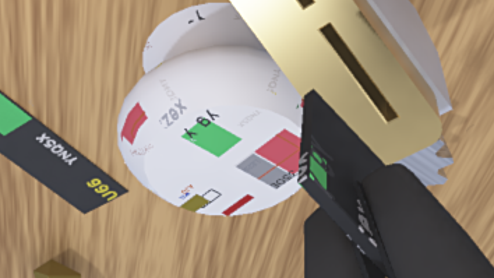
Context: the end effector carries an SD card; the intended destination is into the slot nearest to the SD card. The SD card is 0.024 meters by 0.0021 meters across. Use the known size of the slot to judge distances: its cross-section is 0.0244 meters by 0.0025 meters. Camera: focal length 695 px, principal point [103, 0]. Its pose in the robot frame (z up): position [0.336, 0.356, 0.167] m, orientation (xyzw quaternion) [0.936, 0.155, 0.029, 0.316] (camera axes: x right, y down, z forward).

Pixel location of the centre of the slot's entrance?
[358, 73]
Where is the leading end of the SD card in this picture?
[357, 143]
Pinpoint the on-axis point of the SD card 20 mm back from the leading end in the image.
[363, 201]
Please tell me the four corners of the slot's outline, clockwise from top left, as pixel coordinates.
[319, 30], [329, 23], [398, 117], [387, 123]
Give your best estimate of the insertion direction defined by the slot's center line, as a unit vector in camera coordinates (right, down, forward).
[0.35, -0.27, 0.90]
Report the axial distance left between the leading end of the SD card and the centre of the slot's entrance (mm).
31
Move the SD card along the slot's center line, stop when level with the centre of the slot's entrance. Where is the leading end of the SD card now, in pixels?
[360, 77]
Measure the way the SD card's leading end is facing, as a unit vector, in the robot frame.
[0.36, -0.28, -0.89]
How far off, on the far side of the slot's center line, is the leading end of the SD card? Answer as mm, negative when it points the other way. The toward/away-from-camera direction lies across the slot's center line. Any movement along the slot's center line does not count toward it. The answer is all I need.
1
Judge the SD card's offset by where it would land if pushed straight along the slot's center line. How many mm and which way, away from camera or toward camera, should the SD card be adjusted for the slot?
1 mm toward the camera.
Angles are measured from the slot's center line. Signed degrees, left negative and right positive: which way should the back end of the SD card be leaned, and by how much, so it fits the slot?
-3°
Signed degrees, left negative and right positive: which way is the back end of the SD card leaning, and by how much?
+3°
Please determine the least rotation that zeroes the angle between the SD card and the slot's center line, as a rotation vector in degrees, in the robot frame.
[3, -2, 2]
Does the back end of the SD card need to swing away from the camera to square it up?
Yes
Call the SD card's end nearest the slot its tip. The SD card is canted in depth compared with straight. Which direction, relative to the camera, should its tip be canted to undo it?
Toward the camera
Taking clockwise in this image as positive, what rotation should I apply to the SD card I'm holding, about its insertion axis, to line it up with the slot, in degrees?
+7°
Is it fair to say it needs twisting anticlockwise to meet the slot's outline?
No
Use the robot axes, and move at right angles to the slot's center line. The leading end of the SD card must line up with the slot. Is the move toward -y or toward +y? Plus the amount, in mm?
1 mm +y
